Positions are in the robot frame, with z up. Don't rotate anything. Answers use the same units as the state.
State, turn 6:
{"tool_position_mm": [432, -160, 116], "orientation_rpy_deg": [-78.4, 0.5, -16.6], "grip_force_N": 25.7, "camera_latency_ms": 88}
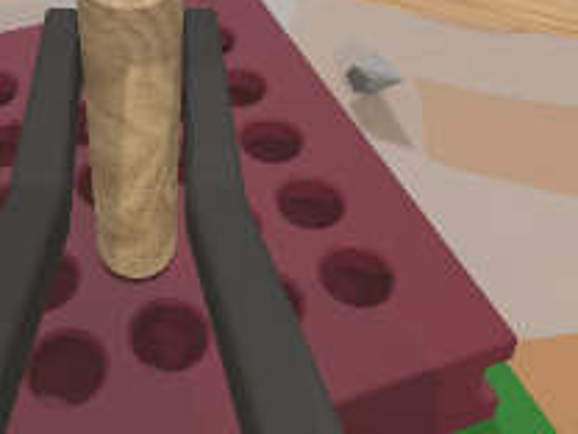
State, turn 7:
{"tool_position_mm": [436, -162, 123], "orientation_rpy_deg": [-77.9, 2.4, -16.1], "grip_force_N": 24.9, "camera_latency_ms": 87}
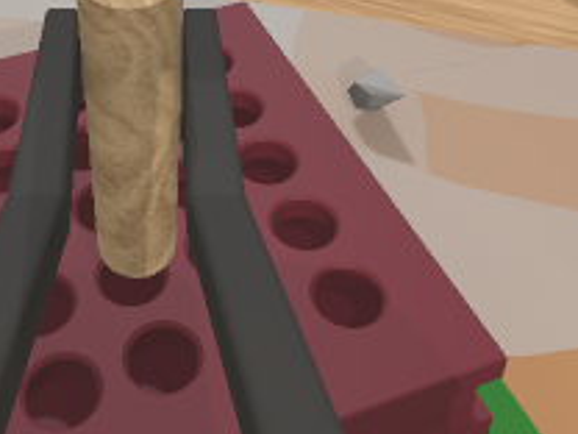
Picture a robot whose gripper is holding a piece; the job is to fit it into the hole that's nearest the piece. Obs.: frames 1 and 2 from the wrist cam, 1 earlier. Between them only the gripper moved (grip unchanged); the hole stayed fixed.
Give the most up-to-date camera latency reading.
87 ms

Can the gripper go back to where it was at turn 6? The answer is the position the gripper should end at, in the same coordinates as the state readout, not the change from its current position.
[432, -160, 116]

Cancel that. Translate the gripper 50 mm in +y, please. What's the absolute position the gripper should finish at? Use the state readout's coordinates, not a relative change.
[436, -112, 123]
